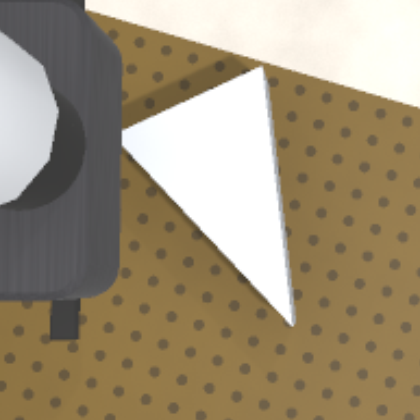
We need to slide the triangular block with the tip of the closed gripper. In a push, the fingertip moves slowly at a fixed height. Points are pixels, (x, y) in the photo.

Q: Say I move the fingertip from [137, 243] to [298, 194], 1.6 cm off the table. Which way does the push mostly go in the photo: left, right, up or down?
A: right

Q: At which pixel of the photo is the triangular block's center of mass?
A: [227, 179]

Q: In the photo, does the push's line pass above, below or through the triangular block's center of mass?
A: Below it

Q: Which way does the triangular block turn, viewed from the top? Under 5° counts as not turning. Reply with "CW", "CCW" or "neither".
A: CCW
